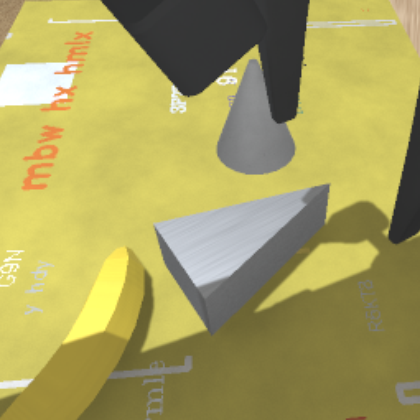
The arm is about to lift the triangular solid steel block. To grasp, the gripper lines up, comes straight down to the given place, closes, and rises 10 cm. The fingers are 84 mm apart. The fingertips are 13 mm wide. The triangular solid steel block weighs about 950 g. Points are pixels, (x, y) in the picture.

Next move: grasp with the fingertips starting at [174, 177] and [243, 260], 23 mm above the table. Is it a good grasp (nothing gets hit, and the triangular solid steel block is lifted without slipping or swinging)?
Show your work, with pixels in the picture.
Way in: a finger hits the triangular solid steel block at [249, 240].
Answer: No.
